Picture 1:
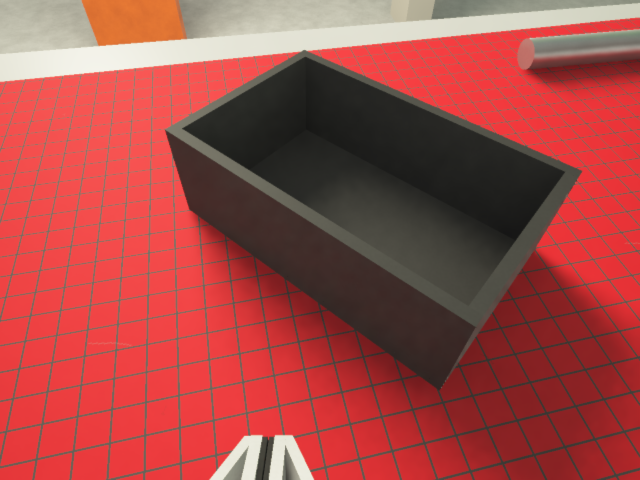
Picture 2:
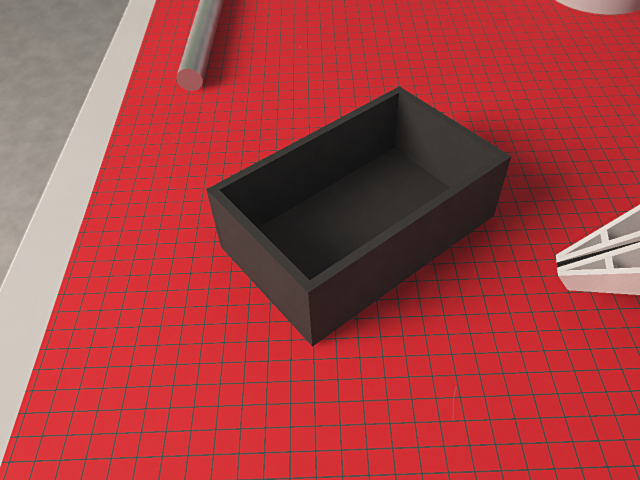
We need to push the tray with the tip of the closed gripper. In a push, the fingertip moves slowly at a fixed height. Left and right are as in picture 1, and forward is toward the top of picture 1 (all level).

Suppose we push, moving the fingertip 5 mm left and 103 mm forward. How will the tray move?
It slides, and turns clockwise by about 25° (seen from above).
